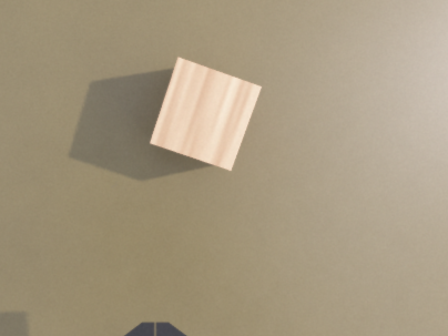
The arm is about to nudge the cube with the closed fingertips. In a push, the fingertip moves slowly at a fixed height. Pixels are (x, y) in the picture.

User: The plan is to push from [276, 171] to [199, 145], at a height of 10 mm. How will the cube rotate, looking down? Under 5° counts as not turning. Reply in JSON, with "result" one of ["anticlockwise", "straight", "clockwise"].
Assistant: {"result": "clockwise"}
